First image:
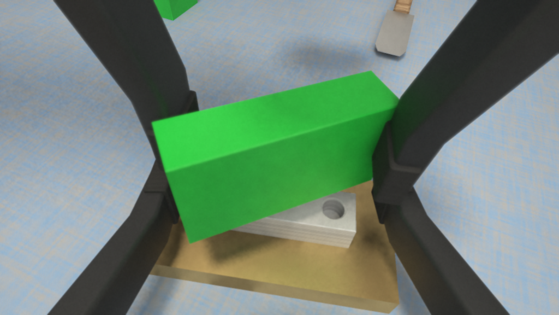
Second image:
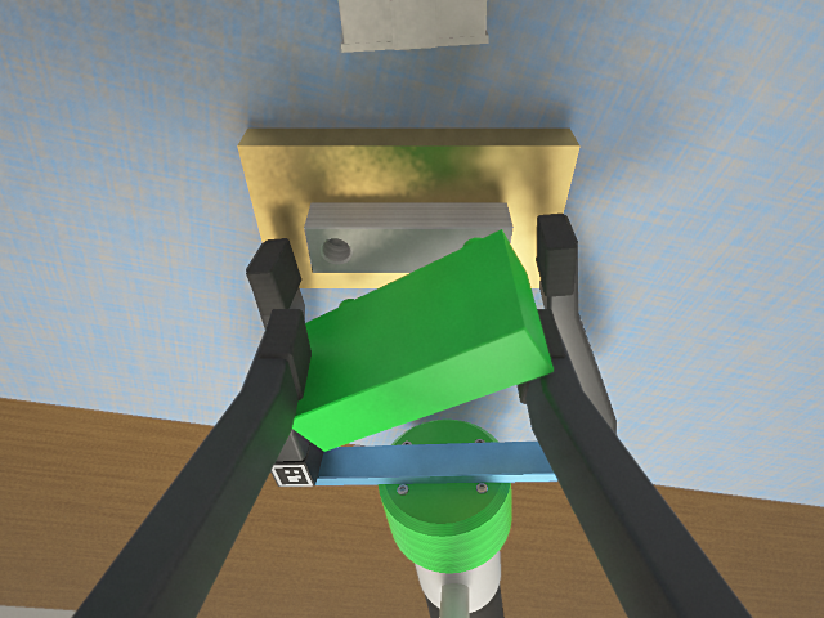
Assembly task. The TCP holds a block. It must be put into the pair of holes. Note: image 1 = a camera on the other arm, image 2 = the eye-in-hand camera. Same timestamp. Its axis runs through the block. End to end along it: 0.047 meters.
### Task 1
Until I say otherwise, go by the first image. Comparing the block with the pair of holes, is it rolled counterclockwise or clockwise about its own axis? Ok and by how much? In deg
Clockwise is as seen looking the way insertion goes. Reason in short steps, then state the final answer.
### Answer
Across its leading end, its midline runs from (206, 227) to (339, 182)
Matched to the pair of holes, that would run from (206, 192) to (349, 214)
So it's rolled about 32° counterclockwise
Final answer: Counterclockwise, 32°
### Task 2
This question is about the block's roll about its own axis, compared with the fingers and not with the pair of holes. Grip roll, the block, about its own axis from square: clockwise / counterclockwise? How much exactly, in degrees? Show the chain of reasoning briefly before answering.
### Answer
Across its leading end, its midline runs from (206, 227) to (339, 182)
Square in the fingers, that would run from (206, 192) to (349, 214)
So it's rolled about 32° counterclockwise
Final answer: Counterclockwise, 32°
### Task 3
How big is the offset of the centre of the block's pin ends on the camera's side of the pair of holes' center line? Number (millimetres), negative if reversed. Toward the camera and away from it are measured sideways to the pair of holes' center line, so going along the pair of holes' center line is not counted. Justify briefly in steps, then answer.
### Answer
The first image: leading end at (277, 203), pair of holes at (276, 199)
The second image: leading end at (410, 279), pair of holes at (408, 251)
Let g be the gap along the axis, d the offset away from the first image's camera, and s the offset to the right in the first image
s ≈ 0.2 mm
In the first image it looks -1.5 mm out along the axis: 0.55 g + 0.84 d = -1.5
In the second image it looks 8.9 mm out along the axis: 0.6 g - 0.8 d - 0.06 s = 8.9
Solving: g = 6.7 mm, d = -6.1 mm
Final answer: 6.1
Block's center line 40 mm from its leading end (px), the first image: (283, 130)
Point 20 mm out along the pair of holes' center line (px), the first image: (279, 169)
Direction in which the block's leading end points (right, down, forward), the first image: [-0.05, 0.64, 0.76]
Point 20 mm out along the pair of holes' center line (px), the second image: (408, 292)
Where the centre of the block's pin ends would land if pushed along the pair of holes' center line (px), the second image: (410, 266)
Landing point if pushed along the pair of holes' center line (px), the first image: (276, 212)
